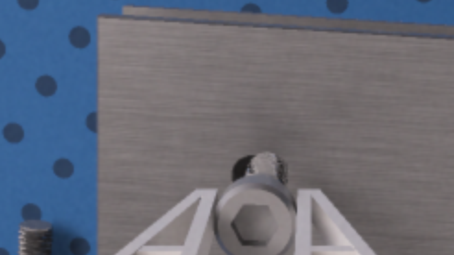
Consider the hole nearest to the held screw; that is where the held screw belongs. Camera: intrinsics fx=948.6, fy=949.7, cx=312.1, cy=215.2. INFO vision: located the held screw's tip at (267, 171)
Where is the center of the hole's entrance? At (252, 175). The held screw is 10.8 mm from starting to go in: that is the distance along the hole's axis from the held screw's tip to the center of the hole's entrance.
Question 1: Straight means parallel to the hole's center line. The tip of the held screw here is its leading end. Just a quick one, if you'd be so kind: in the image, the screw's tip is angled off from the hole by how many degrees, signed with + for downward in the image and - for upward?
+4°
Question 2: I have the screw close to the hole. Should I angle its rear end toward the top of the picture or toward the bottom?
Bottom
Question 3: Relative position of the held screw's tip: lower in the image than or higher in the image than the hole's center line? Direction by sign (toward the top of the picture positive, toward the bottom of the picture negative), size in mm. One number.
3.4
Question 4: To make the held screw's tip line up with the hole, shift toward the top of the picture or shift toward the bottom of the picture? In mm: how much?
3.4 mm down
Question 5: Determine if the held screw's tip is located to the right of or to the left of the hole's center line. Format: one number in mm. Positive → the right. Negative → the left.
3.6
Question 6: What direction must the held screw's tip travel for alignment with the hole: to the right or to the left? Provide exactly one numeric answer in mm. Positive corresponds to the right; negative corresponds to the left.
-3.6
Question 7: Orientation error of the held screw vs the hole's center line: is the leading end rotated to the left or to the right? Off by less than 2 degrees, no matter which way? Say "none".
none
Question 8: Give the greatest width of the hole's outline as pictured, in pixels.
43
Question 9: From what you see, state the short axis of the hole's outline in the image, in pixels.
41
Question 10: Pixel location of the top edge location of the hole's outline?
(252, 155)
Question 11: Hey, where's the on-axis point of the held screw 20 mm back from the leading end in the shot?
(263, 191)
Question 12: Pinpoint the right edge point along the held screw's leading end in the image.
(287, 171)
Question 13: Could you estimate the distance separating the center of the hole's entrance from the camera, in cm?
19.4 cm
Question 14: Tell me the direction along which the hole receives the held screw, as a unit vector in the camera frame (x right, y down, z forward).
[0.00, -0.28, 0.96]
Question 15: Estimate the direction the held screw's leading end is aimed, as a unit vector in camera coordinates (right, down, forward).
[0.00, -0.22, 0.98]
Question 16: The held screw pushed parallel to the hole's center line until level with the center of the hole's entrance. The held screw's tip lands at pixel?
(270, 159)
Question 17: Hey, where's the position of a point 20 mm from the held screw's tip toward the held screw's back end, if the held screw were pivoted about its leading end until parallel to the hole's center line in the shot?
(262, 199)
